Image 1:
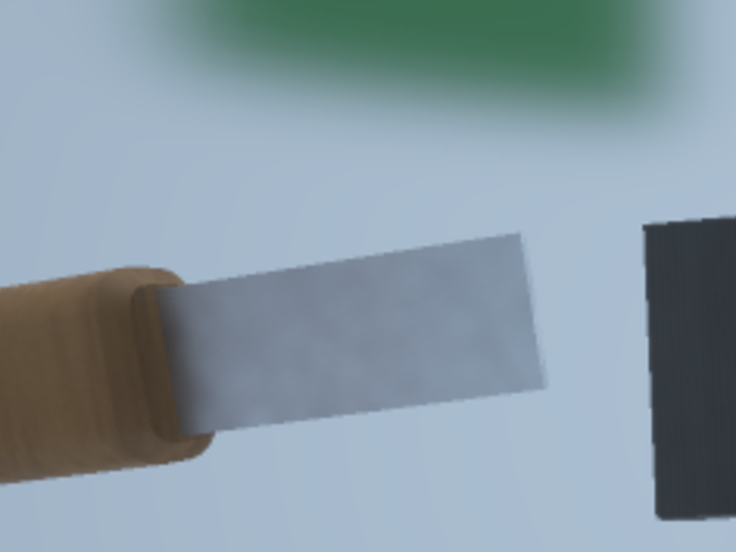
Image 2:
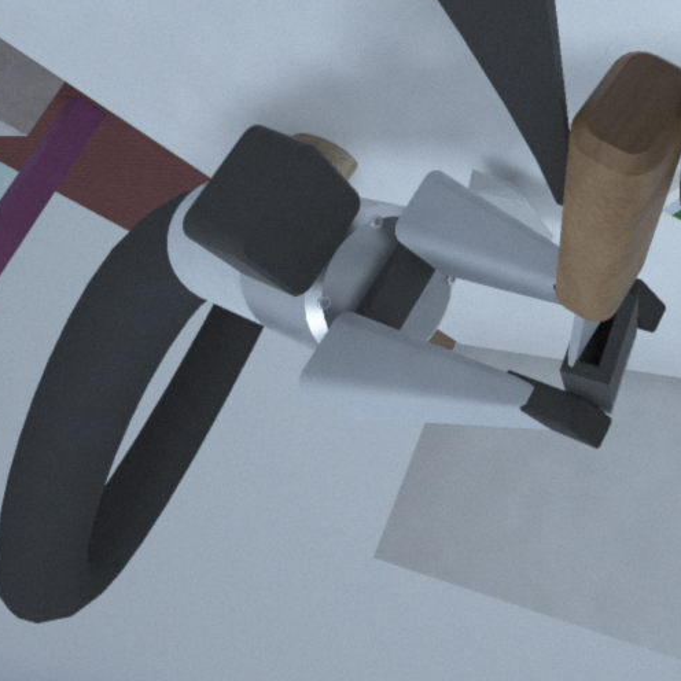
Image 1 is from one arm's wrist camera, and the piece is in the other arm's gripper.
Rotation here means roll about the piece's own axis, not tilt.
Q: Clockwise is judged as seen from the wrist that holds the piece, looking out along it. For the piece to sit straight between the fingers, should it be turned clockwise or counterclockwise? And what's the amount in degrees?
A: 28.8 deg counterclockwise
